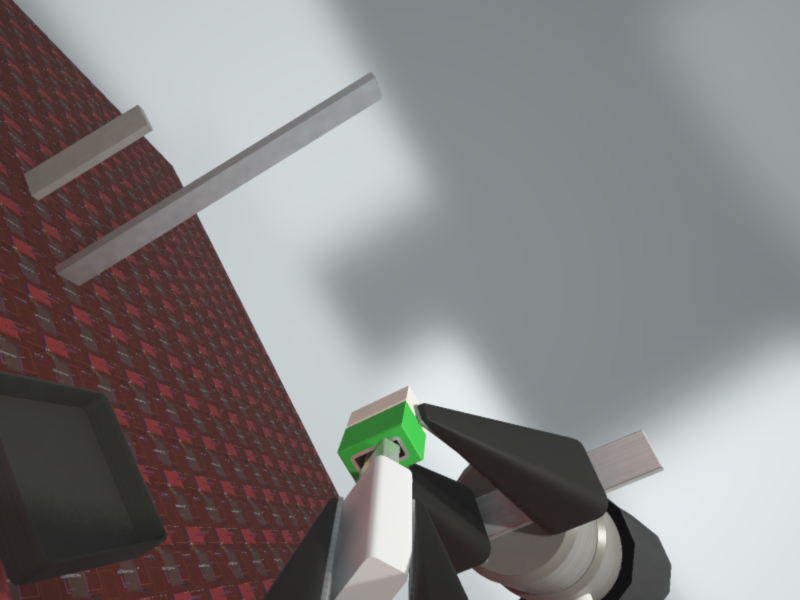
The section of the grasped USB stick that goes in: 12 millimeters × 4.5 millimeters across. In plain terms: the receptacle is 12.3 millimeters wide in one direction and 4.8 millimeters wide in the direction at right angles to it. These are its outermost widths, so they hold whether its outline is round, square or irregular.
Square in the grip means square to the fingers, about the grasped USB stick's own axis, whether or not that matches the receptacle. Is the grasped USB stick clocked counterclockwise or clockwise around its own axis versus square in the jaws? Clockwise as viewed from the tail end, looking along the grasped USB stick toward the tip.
Clockwise

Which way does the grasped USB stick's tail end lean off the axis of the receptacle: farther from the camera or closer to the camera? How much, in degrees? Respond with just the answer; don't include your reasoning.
2° farther

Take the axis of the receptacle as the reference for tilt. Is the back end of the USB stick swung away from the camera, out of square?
Yes

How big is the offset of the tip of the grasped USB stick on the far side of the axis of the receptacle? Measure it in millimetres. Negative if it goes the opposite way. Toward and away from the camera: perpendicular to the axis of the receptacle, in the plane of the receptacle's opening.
0

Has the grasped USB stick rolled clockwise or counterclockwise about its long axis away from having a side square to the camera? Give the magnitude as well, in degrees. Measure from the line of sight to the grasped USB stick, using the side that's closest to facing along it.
28° clockwise

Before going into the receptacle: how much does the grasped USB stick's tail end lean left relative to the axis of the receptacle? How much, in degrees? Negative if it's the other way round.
-5

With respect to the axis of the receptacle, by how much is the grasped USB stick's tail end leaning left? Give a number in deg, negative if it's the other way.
-5

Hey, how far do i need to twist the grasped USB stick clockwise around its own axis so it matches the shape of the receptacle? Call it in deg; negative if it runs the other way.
28

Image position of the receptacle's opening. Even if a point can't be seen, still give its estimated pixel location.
(379, 456)

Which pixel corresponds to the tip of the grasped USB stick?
(379, 459)

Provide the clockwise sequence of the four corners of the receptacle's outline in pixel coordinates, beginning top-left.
(353, 458), (396, 439), (406, 455), (363, 474)

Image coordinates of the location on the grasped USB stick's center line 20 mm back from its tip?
(374, 511)

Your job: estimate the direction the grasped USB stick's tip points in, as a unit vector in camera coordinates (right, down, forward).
[0.02, -0.31, 0.95]

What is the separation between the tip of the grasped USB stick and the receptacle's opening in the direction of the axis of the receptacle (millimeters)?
1

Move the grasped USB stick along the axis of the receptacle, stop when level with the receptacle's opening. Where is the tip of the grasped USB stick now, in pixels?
(379, 456)
